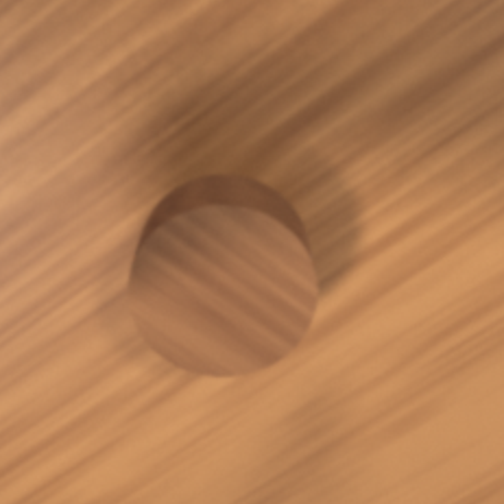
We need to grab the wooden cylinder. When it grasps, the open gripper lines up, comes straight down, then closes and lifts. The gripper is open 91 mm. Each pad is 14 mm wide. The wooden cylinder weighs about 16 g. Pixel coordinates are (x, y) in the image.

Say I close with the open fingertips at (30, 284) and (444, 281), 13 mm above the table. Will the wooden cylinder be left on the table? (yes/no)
no
